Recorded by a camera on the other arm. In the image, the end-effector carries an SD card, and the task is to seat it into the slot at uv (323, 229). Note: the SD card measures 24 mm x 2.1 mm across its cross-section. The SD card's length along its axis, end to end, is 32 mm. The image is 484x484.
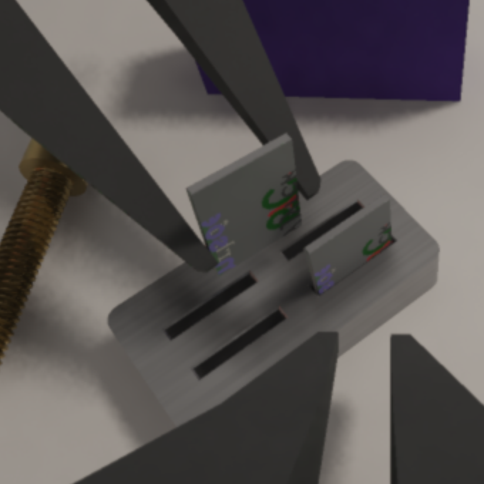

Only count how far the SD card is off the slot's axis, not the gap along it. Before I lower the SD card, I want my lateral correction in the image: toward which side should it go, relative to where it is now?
The right.
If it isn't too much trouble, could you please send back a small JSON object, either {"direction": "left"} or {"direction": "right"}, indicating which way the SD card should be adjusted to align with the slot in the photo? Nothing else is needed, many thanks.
{"direction": "right"}
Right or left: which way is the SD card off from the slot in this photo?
It's off to the left.
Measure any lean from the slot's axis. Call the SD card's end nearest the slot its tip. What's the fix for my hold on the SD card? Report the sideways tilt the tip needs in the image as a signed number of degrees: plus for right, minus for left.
4°
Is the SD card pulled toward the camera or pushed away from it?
pulled
